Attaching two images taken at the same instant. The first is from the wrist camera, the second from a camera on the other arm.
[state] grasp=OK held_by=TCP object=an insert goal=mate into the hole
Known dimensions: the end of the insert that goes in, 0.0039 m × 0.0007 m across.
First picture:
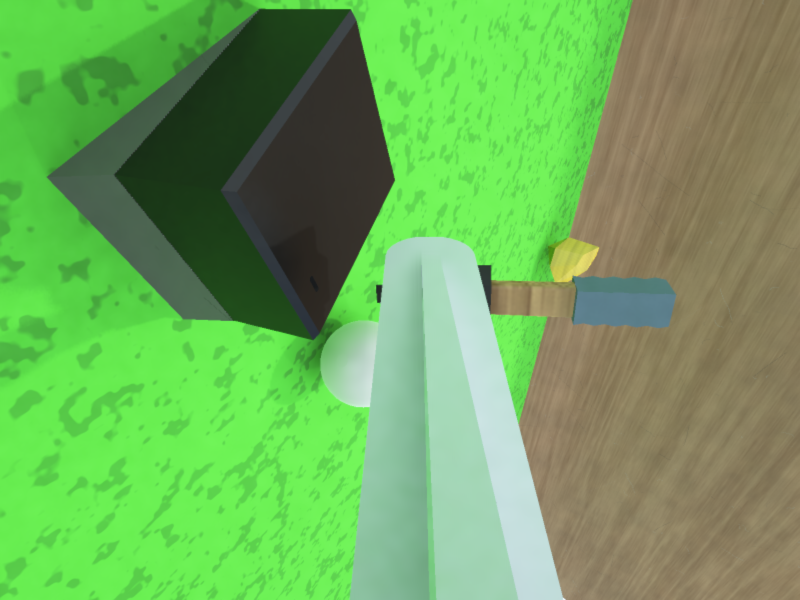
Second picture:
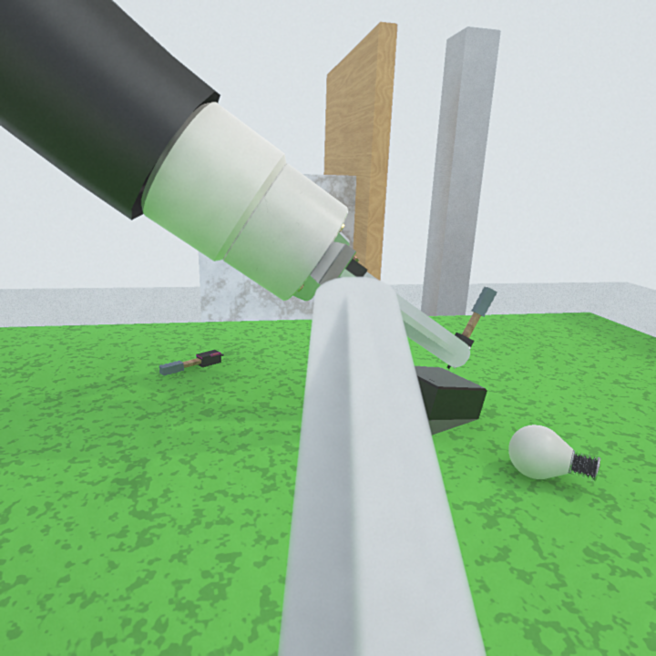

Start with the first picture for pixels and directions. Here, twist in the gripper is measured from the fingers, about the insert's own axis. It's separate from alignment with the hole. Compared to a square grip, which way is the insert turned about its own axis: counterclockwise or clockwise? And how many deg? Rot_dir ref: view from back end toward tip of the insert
clockwise, 3 deg
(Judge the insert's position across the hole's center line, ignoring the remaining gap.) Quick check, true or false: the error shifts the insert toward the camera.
False
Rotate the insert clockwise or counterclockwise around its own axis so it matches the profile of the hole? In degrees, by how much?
counterclockwise, 28 deg
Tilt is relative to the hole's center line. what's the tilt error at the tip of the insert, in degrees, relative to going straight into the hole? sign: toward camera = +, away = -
+11°
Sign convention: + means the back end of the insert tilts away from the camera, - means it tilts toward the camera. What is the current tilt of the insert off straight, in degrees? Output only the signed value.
+11
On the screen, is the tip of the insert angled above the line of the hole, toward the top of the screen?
No
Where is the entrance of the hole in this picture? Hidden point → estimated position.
[314, 284]
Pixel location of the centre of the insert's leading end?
[376, 293]
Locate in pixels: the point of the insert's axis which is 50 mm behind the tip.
[657, 302]
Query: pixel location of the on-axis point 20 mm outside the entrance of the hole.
[416, 305]
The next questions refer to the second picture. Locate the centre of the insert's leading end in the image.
[447, 368]
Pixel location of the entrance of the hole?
[431, 380]
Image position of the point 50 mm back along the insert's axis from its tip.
[489, 291]
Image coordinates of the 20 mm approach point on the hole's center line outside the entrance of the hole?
[440, 348]
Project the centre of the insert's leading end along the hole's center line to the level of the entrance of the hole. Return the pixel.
[443, 384]
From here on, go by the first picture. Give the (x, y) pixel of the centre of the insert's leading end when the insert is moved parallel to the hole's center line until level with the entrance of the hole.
[331, 284]
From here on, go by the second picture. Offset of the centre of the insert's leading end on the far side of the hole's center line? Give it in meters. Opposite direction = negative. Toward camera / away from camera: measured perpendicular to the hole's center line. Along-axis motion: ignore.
-0.0006
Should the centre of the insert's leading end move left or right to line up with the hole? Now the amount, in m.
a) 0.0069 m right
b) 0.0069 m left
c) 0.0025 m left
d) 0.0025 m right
b
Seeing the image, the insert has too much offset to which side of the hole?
The right
